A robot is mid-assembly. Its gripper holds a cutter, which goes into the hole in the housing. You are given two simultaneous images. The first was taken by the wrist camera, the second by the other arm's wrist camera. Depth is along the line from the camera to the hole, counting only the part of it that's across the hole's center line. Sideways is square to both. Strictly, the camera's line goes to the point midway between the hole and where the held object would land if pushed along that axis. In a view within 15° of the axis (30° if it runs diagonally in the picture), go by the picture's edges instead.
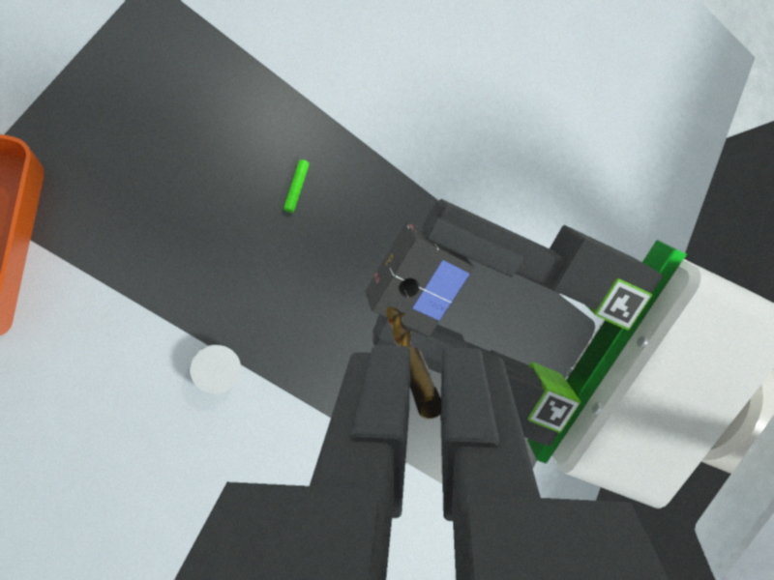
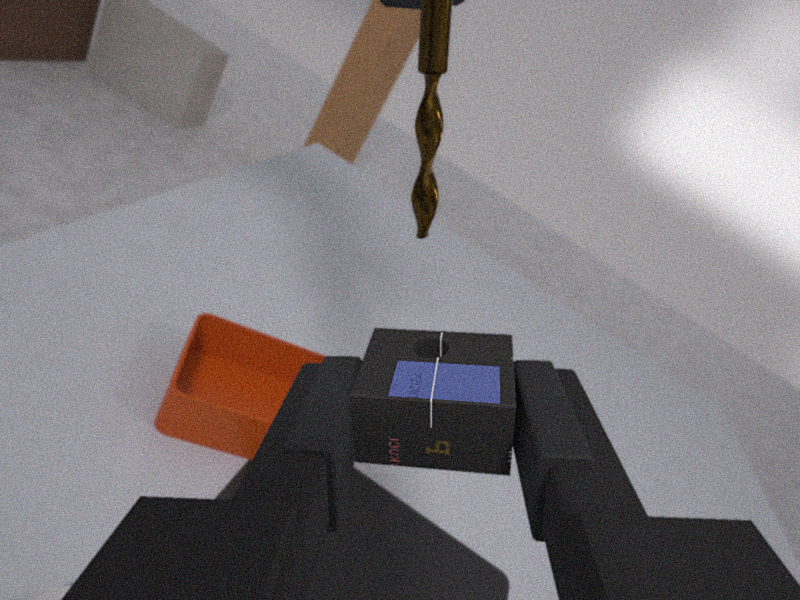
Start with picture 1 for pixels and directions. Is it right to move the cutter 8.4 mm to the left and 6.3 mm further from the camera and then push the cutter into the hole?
Not yet. That move goes the wrong way. Tilt the cutter's back end 6 deg further from the camera, pivoting on its leading end. Shift the cutter 8.4 mm to the right and 6.3 mm further from the camera. Then guide it straight in.
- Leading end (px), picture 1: (394, 311)
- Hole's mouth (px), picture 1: (408, 287)
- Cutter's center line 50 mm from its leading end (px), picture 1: (421, 383)
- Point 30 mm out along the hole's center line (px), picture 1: (427, 324)
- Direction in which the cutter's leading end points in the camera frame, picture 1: [-0.12, -0.32, 0.94]
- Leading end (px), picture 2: (422, 235)
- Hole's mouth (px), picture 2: (431, 347)
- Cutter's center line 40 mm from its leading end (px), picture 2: (434, 42)
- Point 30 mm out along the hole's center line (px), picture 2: (430, 226)
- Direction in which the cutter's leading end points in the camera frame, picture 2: [-0.04, 0.92, 0.40]
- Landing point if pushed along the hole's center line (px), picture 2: (423, 325)
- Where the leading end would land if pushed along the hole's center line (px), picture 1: (382, 283)

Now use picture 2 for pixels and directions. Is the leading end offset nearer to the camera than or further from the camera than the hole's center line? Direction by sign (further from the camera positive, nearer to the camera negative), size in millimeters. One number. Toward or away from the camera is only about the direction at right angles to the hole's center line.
10.4
